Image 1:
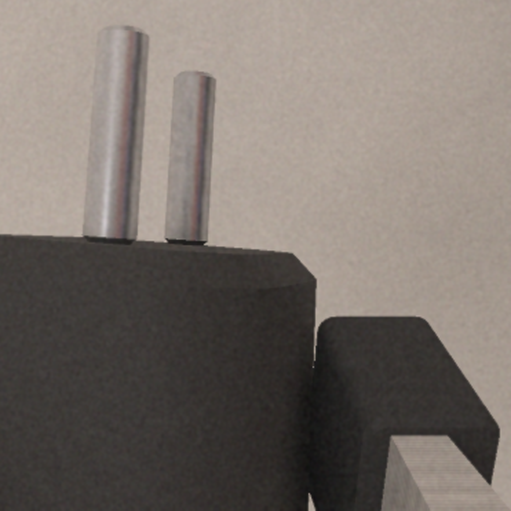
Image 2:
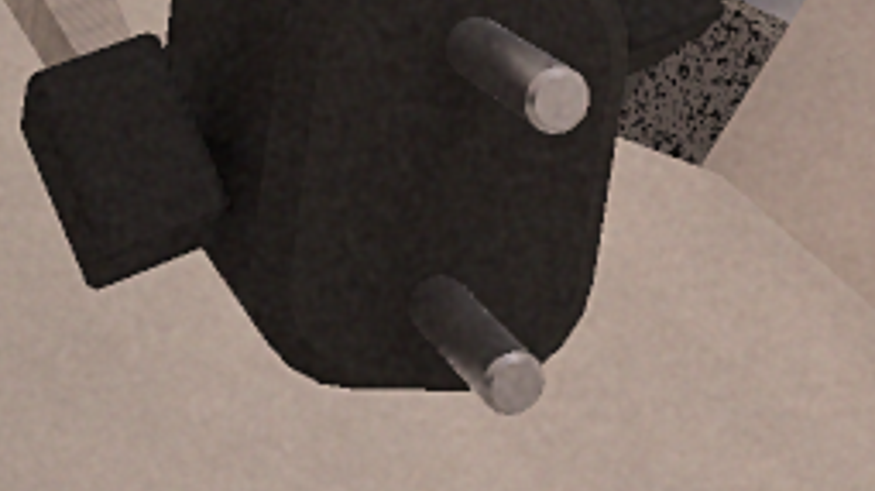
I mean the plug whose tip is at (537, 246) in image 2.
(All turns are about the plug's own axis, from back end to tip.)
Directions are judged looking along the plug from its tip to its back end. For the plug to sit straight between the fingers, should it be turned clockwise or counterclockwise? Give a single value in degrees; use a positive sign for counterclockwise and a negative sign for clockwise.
24
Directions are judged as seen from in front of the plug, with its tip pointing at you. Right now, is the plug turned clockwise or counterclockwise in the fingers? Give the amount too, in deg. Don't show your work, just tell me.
Clockwise, 24 degrees
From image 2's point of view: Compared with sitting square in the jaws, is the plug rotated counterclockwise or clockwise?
Clockwise
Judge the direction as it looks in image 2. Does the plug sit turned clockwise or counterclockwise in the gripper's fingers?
Clockwise
